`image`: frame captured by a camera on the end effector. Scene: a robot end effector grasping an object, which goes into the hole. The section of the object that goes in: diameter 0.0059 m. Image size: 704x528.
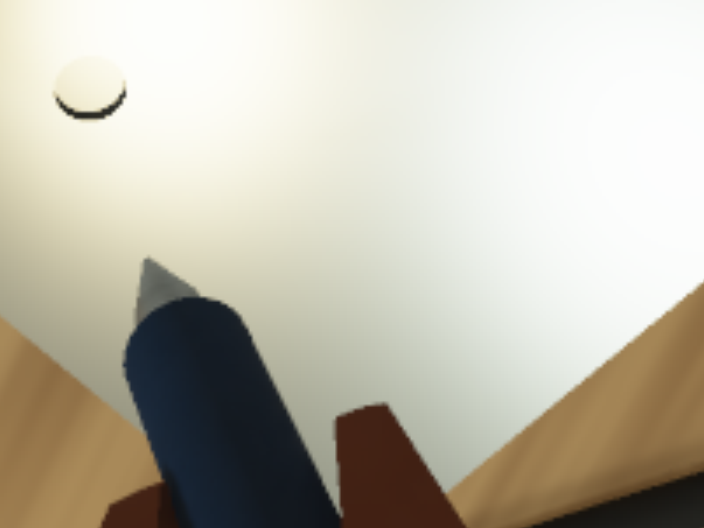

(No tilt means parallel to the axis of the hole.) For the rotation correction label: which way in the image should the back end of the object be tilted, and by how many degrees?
Left, 6.9°
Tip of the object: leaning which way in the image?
Left
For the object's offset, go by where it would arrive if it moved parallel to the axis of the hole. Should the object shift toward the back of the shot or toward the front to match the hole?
Toward the front
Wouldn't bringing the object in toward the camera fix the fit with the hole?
Yes
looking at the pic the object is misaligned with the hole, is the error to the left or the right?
to the right
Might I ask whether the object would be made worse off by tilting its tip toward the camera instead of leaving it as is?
No
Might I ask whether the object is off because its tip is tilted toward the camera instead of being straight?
No
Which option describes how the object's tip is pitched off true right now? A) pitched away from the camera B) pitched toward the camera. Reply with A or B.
A
